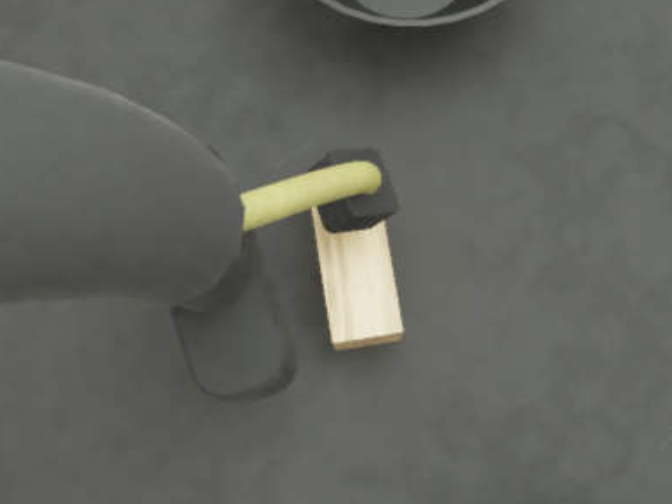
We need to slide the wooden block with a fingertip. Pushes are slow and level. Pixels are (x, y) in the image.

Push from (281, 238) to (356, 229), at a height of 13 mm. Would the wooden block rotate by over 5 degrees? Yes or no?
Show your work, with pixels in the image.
In the image, it goes mostly right.
The center of mass is at (354, 259).
The push's line passes above the center of mass.
Pushing right, above the center of mass, turns it clockwise.
Answer: Yes
